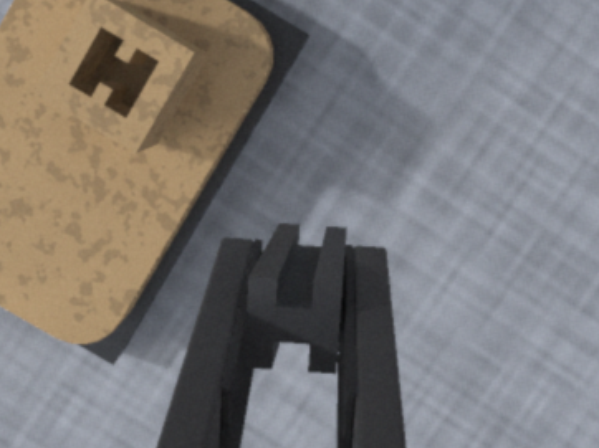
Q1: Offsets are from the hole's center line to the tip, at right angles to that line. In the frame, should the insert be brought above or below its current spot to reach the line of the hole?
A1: Above
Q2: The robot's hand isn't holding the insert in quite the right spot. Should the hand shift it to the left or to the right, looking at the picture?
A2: It should shift it to the left.
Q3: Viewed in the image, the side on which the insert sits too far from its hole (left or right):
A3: Right
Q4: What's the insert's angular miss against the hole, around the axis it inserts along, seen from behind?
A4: 27 degrees counterclockwise
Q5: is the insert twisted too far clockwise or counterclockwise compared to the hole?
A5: counterclockwise
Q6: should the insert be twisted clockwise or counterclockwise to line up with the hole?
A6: clockwise
